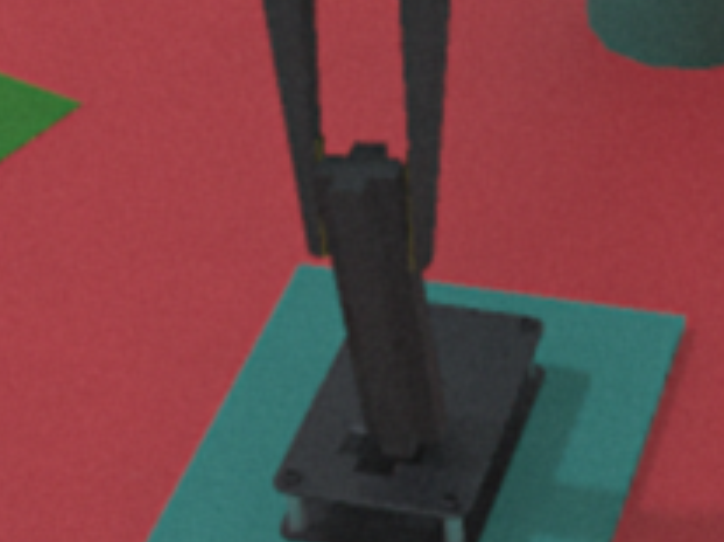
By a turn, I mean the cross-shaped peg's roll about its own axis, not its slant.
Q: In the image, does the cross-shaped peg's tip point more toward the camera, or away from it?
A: Away
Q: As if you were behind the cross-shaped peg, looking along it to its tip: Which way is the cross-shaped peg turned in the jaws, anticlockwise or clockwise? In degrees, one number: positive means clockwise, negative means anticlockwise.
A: 0
